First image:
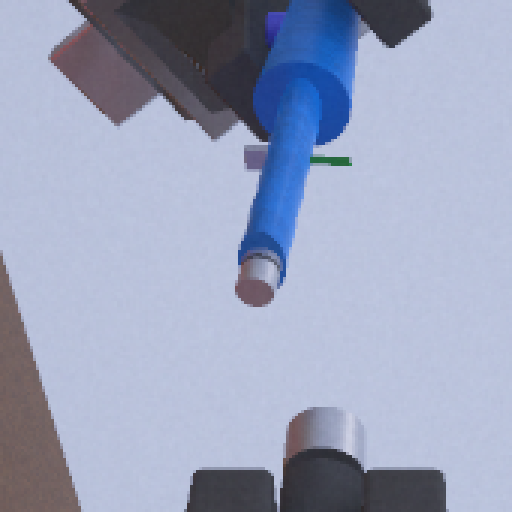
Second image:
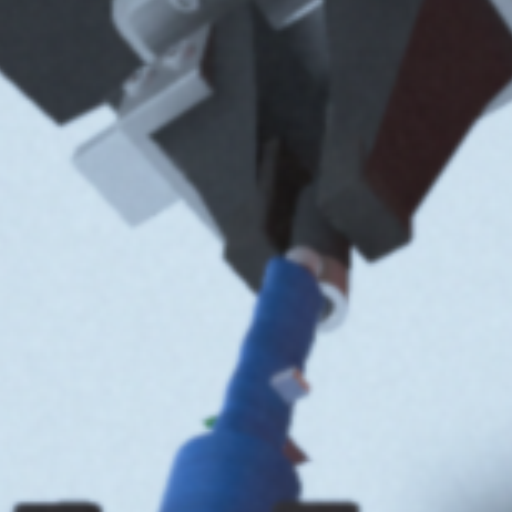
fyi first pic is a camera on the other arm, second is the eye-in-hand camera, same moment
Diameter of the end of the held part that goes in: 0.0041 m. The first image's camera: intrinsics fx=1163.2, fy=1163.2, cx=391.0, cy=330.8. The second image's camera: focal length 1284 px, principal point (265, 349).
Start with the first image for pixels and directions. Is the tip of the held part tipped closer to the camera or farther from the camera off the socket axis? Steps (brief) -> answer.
Tip at (254, 292)
50 mm back along its center line: (319, 37)
If it were straight, that would be at (288, 60)
The difference has a component of 26.8 px closer to the camera
At about 6.99 px/mm, that's 26.8 / 6.99 = 3.8 mm
Its back end leans asin(3.8 / 50) = 4° that way, so its tip points farther from the camera
Answer: farther
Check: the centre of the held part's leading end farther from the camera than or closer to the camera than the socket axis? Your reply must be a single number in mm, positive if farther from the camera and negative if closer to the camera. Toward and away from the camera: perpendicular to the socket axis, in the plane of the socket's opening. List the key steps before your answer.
The first image: tip at (254, 292), socket at (326, 434)
The second image: tip at (303, 262), socket at (315, 308)
Let g be the gap along the axis, d the offset away from the first image's camera, and s the offset to the right in the first image
s ≈ -8.5 mm
In the first image it looks 13.6 mm out along the axis: 0.71 g - 0.71 d - 0.04 s = 13.6
In the second image it looks -4.9 mm out along the axis: 0.62 g + 0.53 d + 0.58 s = -4.9
Solving: g = 8.6 mm, d = -10.0 mm
Answer: -10.0
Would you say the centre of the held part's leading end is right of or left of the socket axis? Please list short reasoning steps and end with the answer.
Tip at (254, 292), socket at (326, 434)
Gap along the axis ≈ 8.7 mm
Pushed straight in, it lands at (246, 350)
Its miss has a component of 88.0 px left
Scale that way ≈ 10.38 px/mm
Offset = 88.0 / 10.38 = 8.5 mm
Answer: left
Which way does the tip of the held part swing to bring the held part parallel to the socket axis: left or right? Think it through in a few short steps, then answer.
Tip at (254, 292)
50 mm back along its center line: (319, 37)
If it were straight, that would be at (288, 60)
The difference has a component of 28.4 px right
At about 7.65 px/mm, that's 28.4 / 7.65 = 3.7 mm
Its back end leans asin(3.7 / 50) = 4° that way, so its tip points left
Answer: right
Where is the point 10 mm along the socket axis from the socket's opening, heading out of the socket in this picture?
(330, 368)
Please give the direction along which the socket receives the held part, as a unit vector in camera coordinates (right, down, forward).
[0.00, 0.64, -0.77]
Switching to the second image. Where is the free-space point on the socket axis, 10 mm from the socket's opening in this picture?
(309, 362)
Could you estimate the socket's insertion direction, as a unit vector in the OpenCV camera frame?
[0.09, -0.64, 0.77]
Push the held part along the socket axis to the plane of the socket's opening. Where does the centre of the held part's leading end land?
(309, 217)
